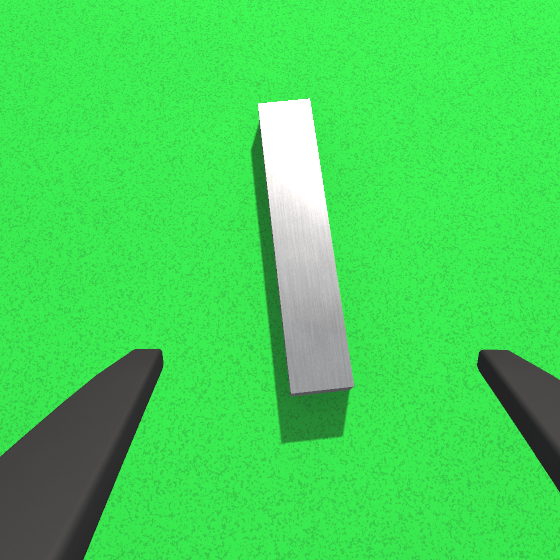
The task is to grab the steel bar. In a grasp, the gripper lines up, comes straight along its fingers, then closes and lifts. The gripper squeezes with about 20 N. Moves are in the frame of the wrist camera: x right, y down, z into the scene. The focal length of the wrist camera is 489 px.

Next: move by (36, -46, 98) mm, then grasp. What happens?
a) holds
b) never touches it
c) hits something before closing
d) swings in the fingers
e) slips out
c

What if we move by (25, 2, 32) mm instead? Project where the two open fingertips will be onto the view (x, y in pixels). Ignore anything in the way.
(257, 347) and (511, 348)

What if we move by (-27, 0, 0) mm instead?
(66, 358) and (380, 358)

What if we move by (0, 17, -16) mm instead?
(145, 437) and (502, 438)

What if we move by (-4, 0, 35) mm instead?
(175, 342) and (425, 342)
